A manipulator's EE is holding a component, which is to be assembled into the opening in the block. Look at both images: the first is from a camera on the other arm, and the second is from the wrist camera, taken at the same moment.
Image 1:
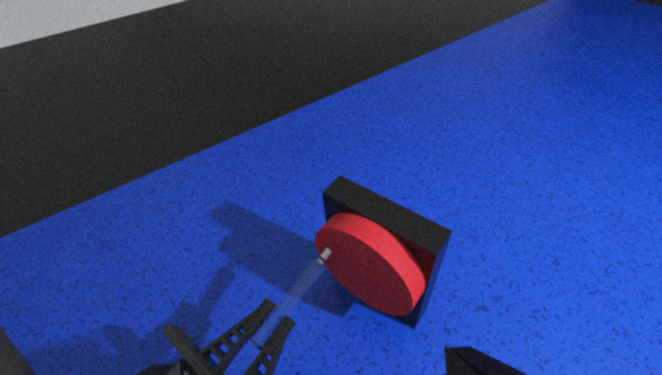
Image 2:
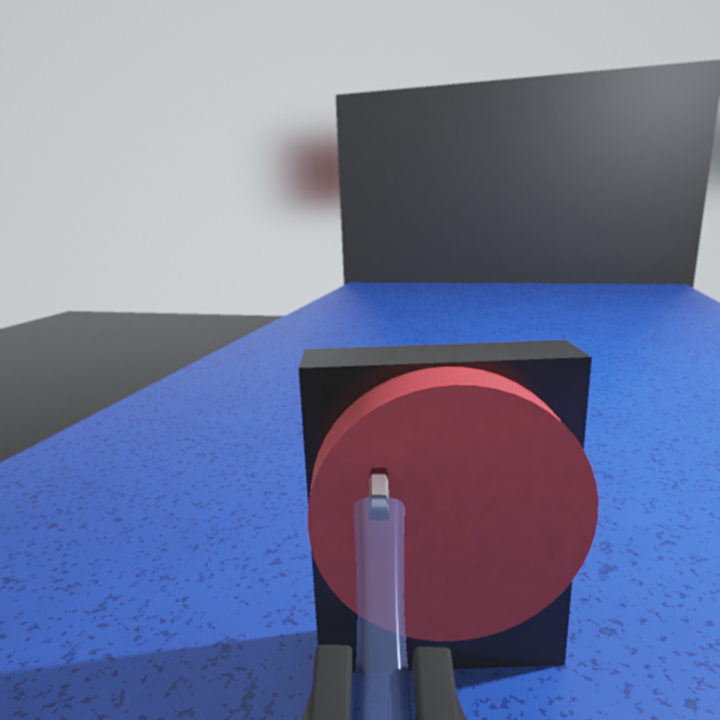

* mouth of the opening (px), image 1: (335, 244)
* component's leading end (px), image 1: (328, 249)
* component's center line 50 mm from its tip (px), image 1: (287, 303)
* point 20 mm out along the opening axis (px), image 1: (318, 262)
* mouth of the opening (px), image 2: (378, 471)
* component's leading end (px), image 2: (378, 477)
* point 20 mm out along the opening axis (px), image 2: (382, 505)
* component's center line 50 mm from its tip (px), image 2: (381, 638)
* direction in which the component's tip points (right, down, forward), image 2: [0.02, -0.55, 0.84]
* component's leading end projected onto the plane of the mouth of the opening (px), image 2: (377, 466)
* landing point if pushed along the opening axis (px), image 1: (334, 243)

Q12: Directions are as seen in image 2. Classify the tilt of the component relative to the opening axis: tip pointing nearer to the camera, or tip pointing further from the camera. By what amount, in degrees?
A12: nearer, 17 degrees

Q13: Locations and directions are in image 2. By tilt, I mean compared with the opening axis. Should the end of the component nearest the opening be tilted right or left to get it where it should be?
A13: left

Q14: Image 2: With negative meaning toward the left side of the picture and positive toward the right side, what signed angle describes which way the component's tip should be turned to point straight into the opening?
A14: -3°

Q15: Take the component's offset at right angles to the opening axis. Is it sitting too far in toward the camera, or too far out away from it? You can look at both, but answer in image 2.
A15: Too far in toward the camera

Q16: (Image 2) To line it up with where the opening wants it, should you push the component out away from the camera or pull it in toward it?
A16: Push out
